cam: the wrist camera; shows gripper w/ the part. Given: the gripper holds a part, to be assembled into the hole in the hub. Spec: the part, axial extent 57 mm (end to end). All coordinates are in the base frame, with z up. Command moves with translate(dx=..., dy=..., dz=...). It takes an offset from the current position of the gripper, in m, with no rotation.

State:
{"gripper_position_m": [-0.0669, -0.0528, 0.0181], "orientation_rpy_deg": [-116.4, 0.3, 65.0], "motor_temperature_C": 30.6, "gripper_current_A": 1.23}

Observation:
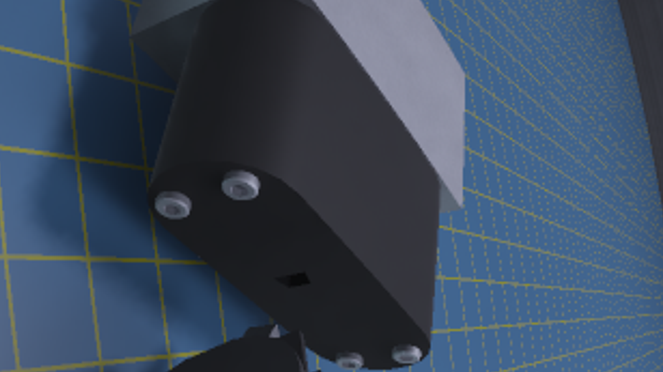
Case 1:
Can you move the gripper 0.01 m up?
translate(dx=0.0000, dy=0.0000, dz=0.0100)
